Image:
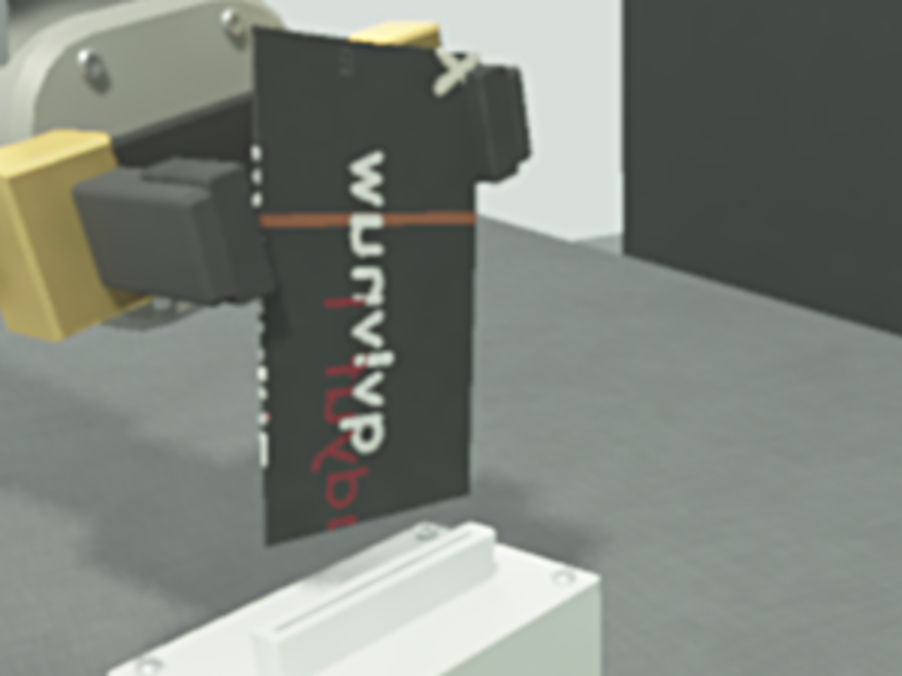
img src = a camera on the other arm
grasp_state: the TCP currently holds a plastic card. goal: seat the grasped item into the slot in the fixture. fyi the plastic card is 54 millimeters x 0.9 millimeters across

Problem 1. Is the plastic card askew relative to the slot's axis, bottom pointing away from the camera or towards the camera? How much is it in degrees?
towards, 7 degrees
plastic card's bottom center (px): (375, 519)
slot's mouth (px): (381, 577)
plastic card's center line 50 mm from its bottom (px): (376, 254)
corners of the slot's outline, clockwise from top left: (274, 628), (468, 531), (474, 533), (280, 631)
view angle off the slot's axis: 64 degrees
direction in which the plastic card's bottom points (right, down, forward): [-0.04, 0.95, 0.31]
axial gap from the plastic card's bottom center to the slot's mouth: 12.6 mm
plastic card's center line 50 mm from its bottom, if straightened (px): (351, 259)
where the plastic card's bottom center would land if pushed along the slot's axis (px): (380, 577)
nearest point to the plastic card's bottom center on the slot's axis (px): (375, 519)
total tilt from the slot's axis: 9 degrees
